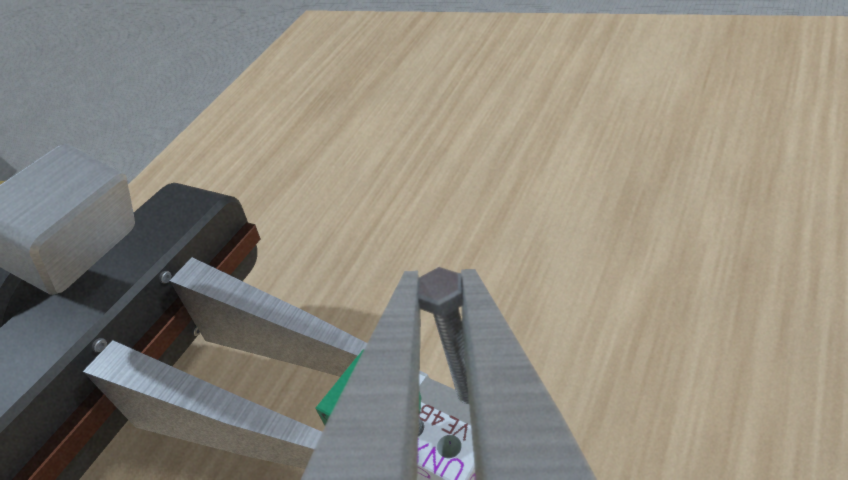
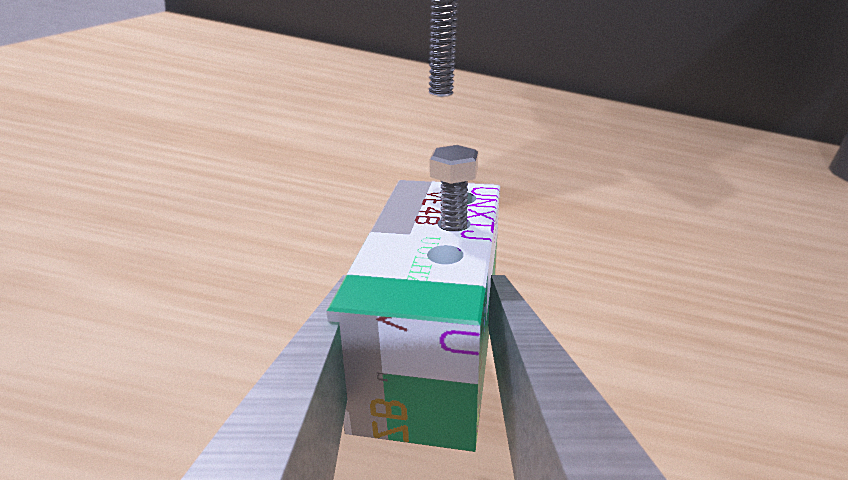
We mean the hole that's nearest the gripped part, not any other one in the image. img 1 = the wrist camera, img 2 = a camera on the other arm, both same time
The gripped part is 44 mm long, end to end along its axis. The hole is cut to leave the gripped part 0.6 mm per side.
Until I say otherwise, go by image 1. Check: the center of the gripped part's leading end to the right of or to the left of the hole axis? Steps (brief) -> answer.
Tip at [468, 394], hole at [449, 446]
Gap along the axis ≈ 23.2 mm
Pushed straight in, it lands at [477, 439]
Its miss has a component of 29.1 px right
Scale that way ≈ 3.42 px/mm
Offset = 29.1 / 3.42 = 8.5 mm
So: Right
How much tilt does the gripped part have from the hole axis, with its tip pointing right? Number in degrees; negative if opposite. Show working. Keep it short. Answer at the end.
Tip at [468, 394]
30 mm back along its center line: [449, 324]
If it were straight, that would be at [453, 319]
The difference has a component of 4.9 px left
At about 4.41 px/mm, that's 4.9 / 4.41 = 1.1 mm
Its back end leans asin(1.1 / 30) = 2° that way, so its tip points right
So: 2
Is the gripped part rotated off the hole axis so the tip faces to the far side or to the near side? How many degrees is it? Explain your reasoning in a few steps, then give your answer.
If it were straight, the gripped part would be seen about 34° from end-on
It's seen about 31° from end-on
Its back end leans 34 - 31 = 3° to the near side, so its tip points to the far side
So: Far side, 3°
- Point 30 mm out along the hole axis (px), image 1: [433, 387]
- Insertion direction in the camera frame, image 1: [0.17, 0.75, 0.64]
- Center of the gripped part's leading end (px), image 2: [440, 94]
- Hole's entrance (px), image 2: [461, 198]
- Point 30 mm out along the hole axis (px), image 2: [462, 70]
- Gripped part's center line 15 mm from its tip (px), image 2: [443, 24]
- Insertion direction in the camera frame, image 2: [0.03, 0.86, 0.50]
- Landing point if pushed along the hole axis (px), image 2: [441, 186]
